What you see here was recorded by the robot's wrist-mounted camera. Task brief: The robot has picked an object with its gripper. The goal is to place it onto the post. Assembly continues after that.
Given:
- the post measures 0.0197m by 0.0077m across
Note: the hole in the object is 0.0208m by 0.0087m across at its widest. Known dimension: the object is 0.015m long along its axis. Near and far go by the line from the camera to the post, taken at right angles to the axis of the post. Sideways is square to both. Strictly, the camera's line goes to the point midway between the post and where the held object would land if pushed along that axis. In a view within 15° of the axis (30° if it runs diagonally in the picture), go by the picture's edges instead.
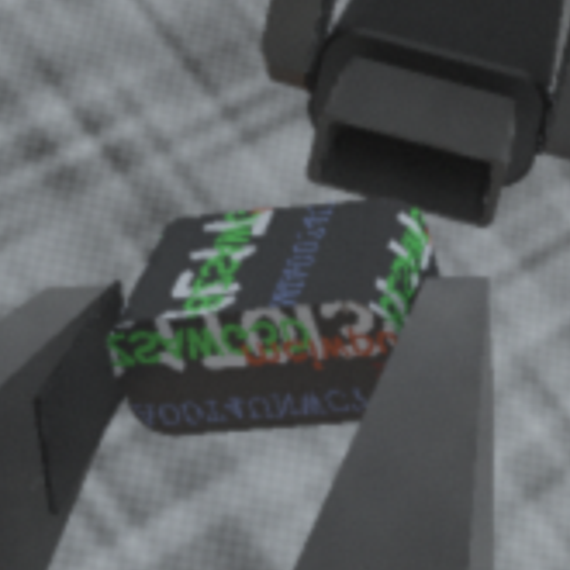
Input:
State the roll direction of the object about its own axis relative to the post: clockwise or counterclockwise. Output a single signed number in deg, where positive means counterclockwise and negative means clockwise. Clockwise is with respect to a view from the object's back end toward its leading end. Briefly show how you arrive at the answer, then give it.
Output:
Across its leading end, its midline runs from (171, 274) to (434, 250)
Matched to the post, that would run from (166, 226) to (435, 299)
So it's rolled about 25° counterclockwise
Final answer: 25

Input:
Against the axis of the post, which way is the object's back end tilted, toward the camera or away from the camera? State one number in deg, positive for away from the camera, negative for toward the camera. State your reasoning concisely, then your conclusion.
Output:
Leading end at (301, 262)
10 mm back along its center line: (274, 332)
If it were straight, that would be at (282, 306)
The difference has a component of 28.8 px away from the camera
At about 10.98 px/mm, that's 28.8 / 10.98 = 2.6 mm
Its back end leans asin(2.6 / 10) = 15° that way, so its leading end points toward the camera
Final answer: 15

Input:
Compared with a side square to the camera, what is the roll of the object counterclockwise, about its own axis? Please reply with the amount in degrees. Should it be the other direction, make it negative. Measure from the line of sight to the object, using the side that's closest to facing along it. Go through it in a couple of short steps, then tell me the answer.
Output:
Across its leading end, its midline runs from (171, 274) to (434, 250)
Square to the camera, that would run from (169, 212) to (430, 312)
So it's rolled about 32° counterclockwise
Final answer: 32

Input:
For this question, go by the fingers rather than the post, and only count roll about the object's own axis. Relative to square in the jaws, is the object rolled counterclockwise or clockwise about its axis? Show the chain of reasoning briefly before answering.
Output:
Across its leading end, its midline runs from (171, 274) to (434, 250)
Square in the fingers, that would run from (166, 258) to (438, 267)
So it's rolled about 8° counterclockwise
Final answer: counterclockwise

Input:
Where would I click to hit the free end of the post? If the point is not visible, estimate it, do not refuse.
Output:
(405, 171)

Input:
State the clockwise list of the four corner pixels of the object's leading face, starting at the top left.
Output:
(150, 218), (418, 192), (450, 307), (191, 329)

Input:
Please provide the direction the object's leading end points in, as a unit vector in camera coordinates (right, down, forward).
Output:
[0.09, -0.57, 0.82]

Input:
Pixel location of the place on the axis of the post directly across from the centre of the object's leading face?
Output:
(369, 277)
